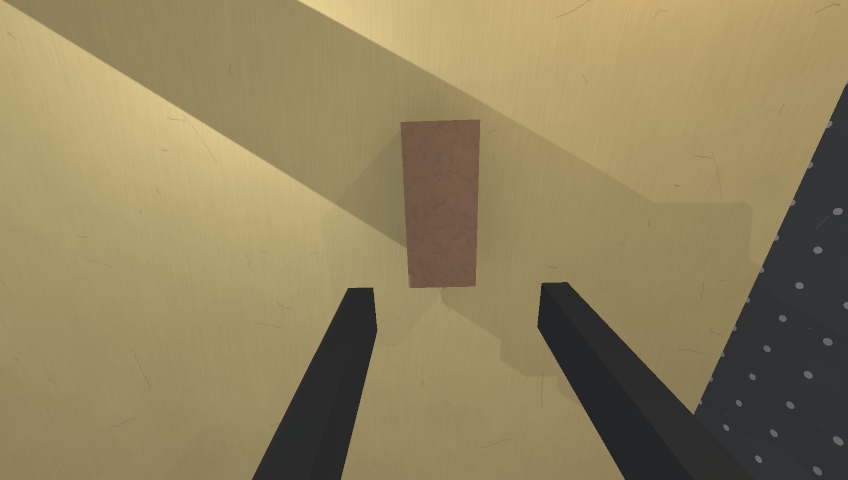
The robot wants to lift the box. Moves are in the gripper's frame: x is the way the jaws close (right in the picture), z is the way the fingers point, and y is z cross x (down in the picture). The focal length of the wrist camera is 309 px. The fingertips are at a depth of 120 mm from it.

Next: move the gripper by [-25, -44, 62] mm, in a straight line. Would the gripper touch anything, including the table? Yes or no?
Yes
